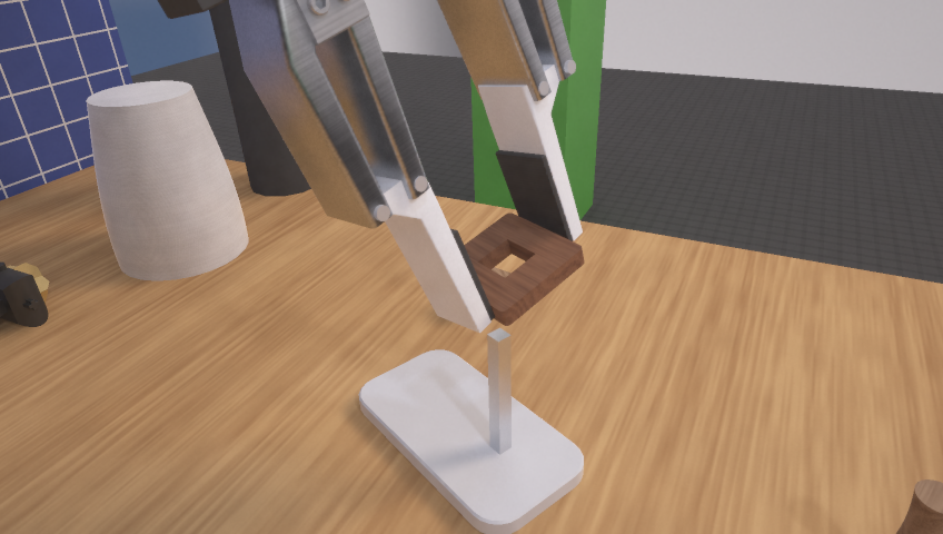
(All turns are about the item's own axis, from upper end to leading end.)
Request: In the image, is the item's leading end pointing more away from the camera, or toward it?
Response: away

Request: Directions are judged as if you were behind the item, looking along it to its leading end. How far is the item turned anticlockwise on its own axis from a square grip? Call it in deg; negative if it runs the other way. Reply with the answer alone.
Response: -6.6

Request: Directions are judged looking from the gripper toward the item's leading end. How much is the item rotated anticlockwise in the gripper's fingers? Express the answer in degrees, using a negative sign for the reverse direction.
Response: -6.6

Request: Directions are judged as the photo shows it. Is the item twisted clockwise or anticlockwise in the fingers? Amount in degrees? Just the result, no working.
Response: 6.6 deg clockwise
